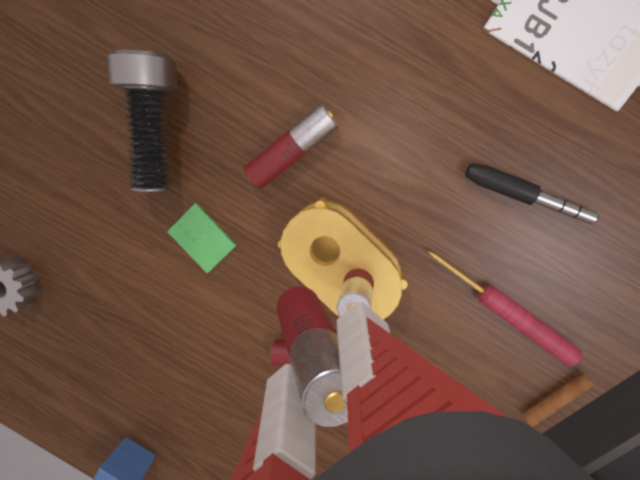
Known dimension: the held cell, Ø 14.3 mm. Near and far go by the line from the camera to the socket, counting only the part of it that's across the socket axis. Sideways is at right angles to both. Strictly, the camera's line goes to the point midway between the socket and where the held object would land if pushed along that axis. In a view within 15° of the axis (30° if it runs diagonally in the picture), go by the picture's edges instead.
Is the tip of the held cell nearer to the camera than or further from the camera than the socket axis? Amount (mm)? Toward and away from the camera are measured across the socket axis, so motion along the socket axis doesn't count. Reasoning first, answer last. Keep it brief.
Tip at [298, 306], socket at [324, 251]
Gap along the axis ≈ 67.0 mm
Pushed straight in, it lands at [325, 252]
Its miss has a component of 1.1 px further from the camera
Scale that way ≈ 2.0 px/mm
Offset = 1.1 / 2.0 = 0.6 mm
=> 0.6 mm further
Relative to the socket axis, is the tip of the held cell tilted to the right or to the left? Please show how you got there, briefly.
Tip at [298, 306]
50 mm back along its center line: [334, 399]
If it were straight, that would be at [252, 394]
The difference has a component of 75.7 px to the right
At about 4.64 px/mm, that's 75.7 / 4.64 = 16.3 mm
Its tail end leans asin(16.3 / 50) = 19° that way, so its tip points to the left
=> left
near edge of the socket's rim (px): [331, 237]
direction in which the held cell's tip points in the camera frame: [-0.21, -0.26, 0.94]
